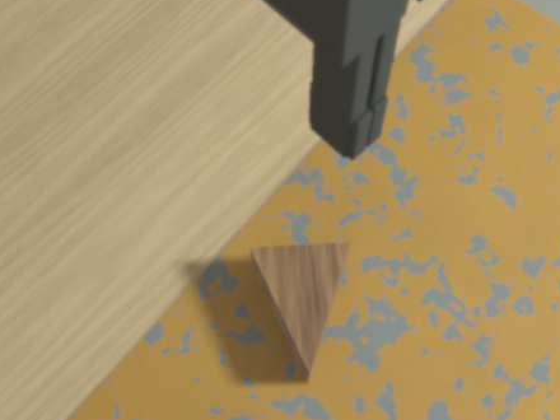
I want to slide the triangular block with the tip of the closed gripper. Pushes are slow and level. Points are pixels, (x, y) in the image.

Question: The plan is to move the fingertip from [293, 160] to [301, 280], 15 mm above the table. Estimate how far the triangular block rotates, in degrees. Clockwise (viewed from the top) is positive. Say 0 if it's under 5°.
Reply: 0
